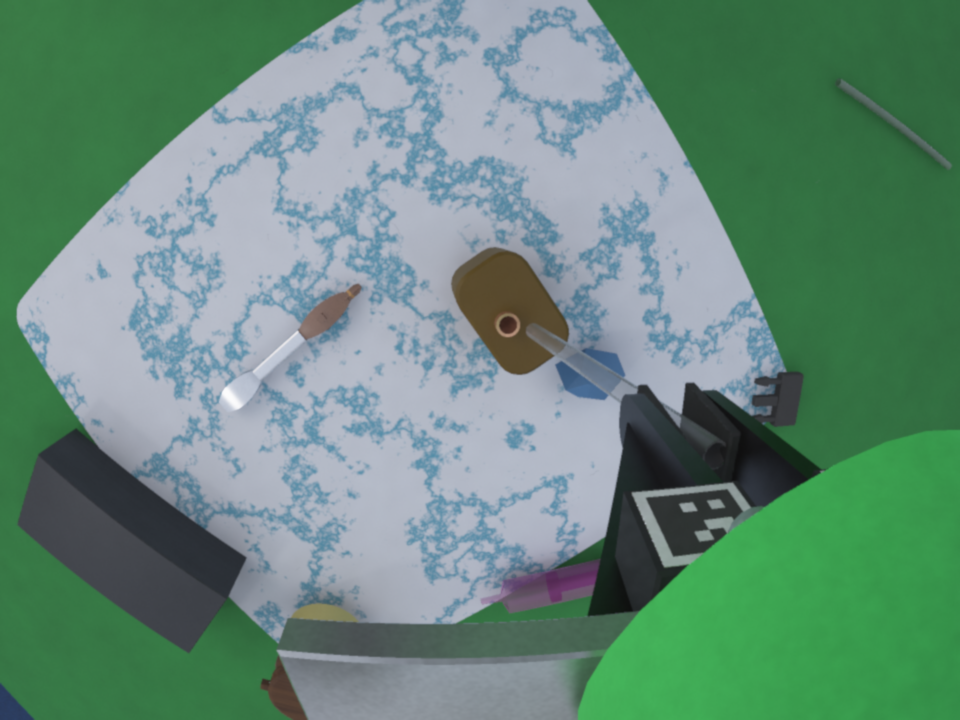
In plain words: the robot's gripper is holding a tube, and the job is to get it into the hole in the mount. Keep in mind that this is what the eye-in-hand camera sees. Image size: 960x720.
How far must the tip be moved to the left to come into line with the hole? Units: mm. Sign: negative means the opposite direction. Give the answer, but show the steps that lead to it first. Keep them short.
Tip at (533, 330), hole at (508, 325)
Gap along the axis ≈ 9.2 mm
Pushed straight in, it lands at (529, 326)
Its miss has a component of 21.0 px to the right
Scale that way ≈ 2.34 px/mm
Offset = 21.0 / 2.34 = 9.0 mm
So: 9.0

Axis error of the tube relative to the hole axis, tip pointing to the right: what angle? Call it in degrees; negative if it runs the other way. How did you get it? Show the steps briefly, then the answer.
Tip at (533, 330)
50 mm back along its center line: (576, 359)
If it were straight, that would be at (563, 361)
The difference has a component of 13.9 px to the right
At about 3.03 px/mm, that's 13.9 / 3.03 = 4.6 mm
Its back end leans asin(4.6 / 50) = 5° that way, so its tip points to the left
So: -5

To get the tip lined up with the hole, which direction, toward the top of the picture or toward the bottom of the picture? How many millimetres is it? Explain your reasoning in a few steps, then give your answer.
Tip at (533, 330), hole at (508, 325)
Gap along the axis ≈ 9.2 mm
Pushed straight in, it lands at (529, 326)
Its miss has a component of 1.6 px toward the bottom of the picture
Scale that way ≈ 2.34 px/mm
Offset = 1.6 / 2.34 = 0.7 mm
So: 0.7 mm up

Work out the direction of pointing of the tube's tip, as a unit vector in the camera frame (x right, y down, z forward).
[-0.19, -0.23, 0.95]

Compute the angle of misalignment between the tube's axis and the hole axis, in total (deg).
5
